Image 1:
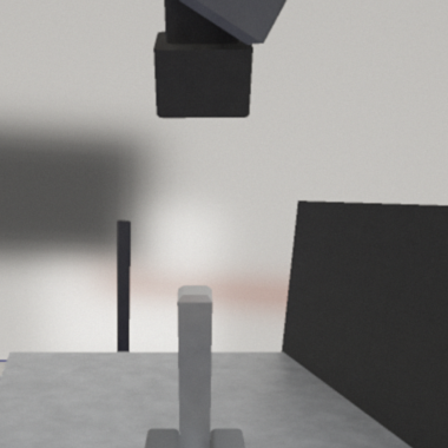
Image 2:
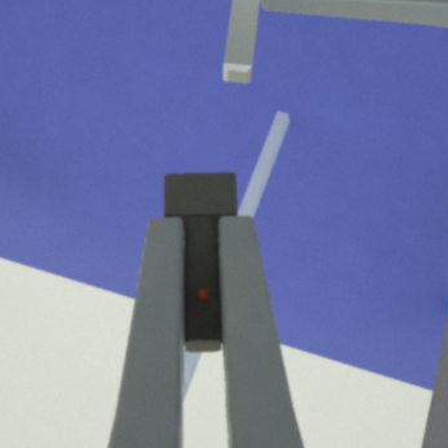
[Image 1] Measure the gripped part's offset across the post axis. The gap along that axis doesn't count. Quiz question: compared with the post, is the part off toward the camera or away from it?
Away from it

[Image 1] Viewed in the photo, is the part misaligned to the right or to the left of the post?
Right

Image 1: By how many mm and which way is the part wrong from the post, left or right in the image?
1 mm right

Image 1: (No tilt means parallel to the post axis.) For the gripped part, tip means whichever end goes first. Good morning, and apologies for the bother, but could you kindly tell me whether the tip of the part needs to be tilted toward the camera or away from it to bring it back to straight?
Toward

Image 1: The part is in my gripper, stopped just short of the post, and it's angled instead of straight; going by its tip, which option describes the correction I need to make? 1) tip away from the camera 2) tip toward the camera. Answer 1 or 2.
2

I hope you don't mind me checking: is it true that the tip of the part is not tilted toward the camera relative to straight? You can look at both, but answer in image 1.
Yes
